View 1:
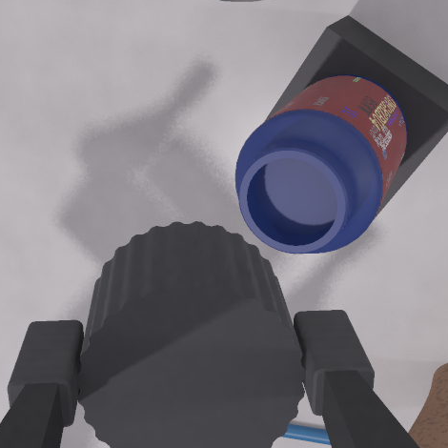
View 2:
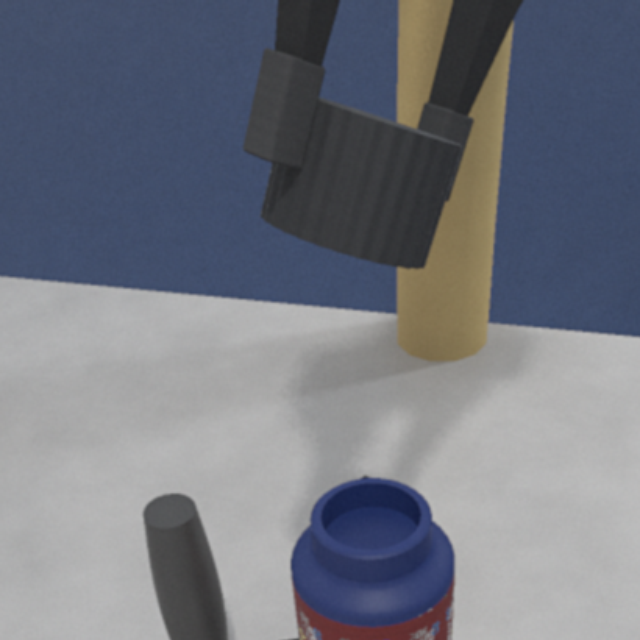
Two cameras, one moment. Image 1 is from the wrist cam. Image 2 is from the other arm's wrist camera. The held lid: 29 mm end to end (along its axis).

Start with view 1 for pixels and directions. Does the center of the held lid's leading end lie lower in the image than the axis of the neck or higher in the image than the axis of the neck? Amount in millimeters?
6 mm higher
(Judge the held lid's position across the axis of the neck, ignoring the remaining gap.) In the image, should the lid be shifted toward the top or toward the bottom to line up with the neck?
Toward the bottom
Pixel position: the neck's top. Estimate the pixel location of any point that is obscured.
(290, 203)
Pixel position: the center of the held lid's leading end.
(187, 308)
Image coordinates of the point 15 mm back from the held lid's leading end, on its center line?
(189, 346)
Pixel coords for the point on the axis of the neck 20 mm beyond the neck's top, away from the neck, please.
(273, 225)
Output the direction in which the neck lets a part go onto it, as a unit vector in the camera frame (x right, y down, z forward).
[0.38, -0.36, 0.85]
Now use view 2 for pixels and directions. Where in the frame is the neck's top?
(370, 515)
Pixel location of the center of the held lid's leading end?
(343, 240)
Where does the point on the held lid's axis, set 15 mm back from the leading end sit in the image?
(360, 177)
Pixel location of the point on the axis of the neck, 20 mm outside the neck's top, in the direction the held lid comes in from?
(368, 463)
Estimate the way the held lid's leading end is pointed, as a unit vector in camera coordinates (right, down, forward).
[-0.29, 0.86, 0.43]
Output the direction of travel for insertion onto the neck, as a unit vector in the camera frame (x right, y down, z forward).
[0.03, 0.71, 0.70]
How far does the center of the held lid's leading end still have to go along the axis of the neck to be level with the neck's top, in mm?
86 mm
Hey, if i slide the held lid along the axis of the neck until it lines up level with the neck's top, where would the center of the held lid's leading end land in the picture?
(357, 505)
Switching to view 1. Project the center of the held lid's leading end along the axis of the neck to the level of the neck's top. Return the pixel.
(292, 185)
